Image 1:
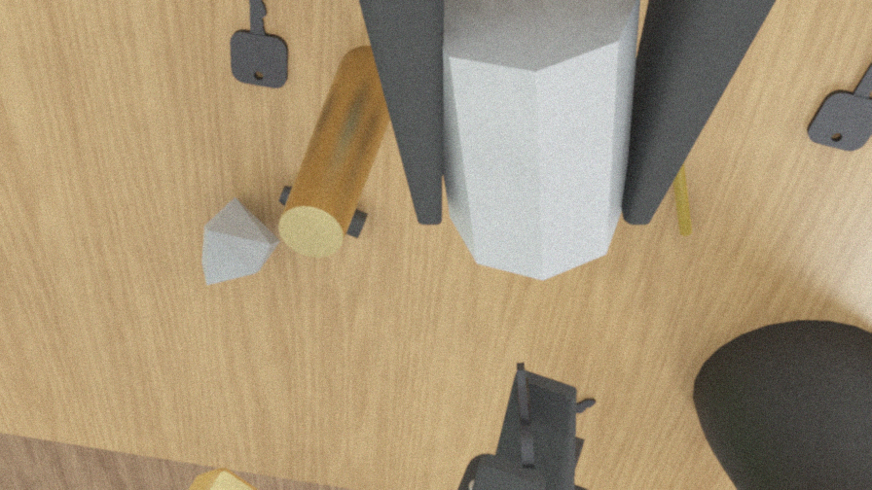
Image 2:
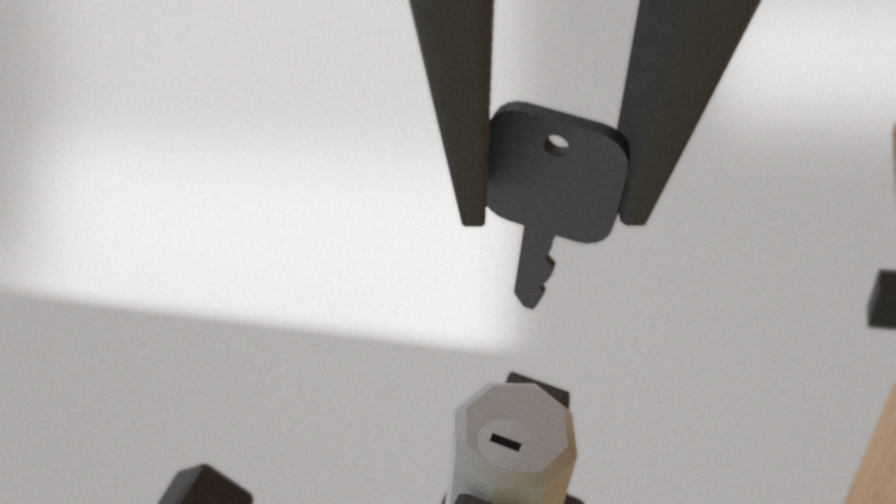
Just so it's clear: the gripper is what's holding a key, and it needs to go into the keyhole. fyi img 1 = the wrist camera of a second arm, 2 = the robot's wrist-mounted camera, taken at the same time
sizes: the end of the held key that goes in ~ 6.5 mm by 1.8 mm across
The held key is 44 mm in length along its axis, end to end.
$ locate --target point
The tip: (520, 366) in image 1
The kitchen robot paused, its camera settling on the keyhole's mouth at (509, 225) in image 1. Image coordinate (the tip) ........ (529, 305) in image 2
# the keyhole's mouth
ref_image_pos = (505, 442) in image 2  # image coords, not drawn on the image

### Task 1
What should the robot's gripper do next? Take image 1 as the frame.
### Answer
It's lined up and straight, so slide it straight in.
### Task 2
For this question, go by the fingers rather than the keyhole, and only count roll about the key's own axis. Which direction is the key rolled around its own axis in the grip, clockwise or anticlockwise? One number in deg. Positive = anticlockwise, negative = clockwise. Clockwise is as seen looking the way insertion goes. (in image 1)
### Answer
-22.1
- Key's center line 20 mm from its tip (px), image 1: (524, 410)
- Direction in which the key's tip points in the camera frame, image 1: [-0.12, -0.63, -0.77]
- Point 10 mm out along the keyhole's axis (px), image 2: (510, 417)
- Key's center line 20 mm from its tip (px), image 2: (543, 229)
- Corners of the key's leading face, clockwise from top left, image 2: (526, 300), (536, 303), (533, 310), (523, 307)
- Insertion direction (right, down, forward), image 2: [-0.05, 0.69, 0.72]
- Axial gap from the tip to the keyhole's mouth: 47.9 mm
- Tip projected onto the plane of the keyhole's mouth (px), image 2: (504, 442)
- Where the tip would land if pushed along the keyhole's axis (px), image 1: (509, 226)
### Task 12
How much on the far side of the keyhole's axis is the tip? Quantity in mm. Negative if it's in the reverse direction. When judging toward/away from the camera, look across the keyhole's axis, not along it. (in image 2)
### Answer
0.0
